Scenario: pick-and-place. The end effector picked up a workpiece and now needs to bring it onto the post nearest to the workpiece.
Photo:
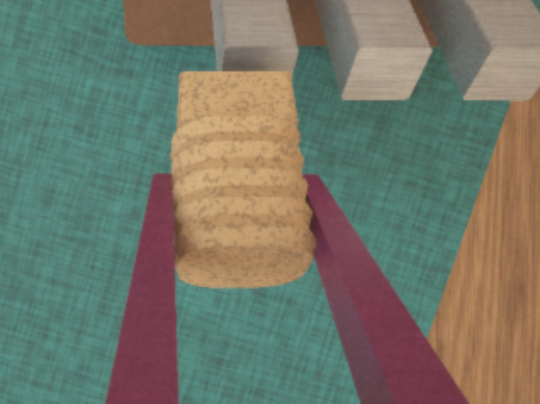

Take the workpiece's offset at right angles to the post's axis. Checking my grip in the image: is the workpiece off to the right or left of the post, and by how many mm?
Left, 9 mm
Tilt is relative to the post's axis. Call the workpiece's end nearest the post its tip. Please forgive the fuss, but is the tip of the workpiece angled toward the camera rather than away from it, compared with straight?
Yes
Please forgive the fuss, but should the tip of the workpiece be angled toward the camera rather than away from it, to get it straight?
No
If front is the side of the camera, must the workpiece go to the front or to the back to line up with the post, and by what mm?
To the front, 3 mm.
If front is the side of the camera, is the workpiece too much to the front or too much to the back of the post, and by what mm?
Too much to the back, 3 mm.
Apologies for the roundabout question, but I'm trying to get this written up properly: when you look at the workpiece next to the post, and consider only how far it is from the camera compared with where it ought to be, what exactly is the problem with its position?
It's too far from the camera
